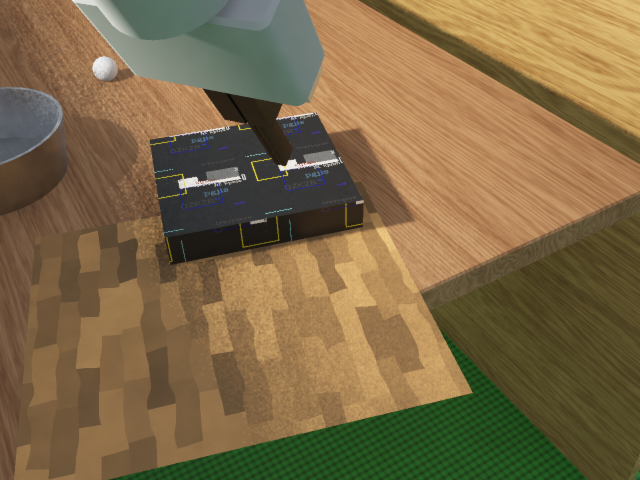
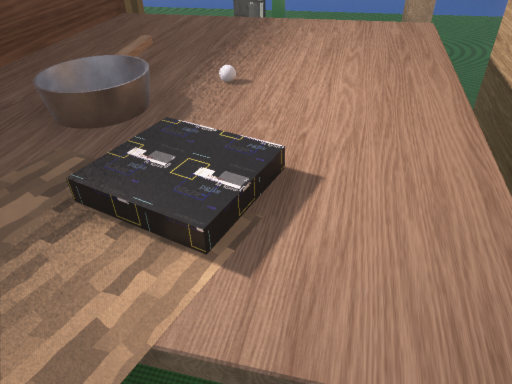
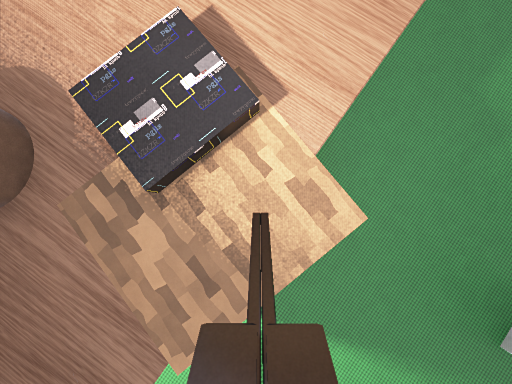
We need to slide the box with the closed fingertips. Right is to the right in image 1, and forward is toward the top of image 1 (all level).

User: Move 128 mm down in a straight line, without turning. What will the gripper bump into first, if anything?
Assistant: Nothing
